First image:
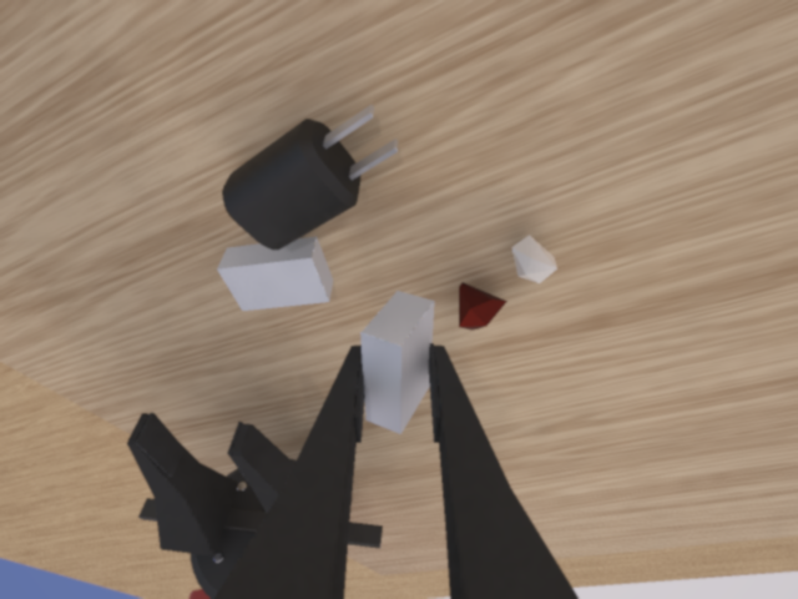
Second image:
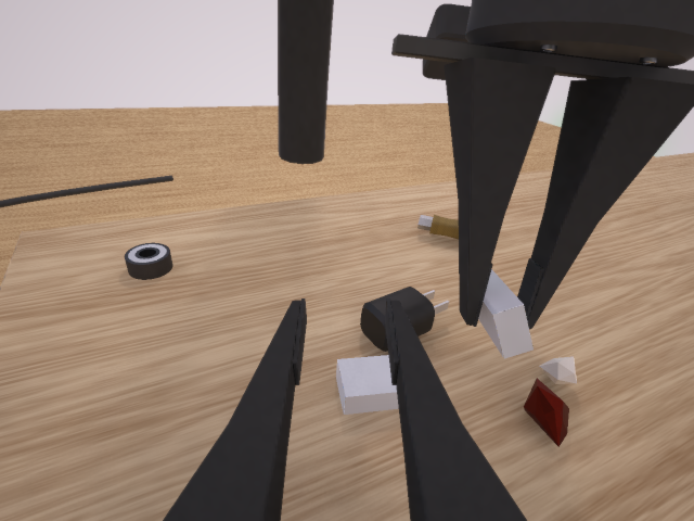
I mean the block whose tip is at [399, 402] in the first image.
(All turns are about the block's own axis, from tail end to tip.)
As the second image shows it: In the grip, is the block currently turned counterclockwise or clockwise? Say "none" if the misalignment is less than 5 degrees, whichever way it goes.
counterclockwise
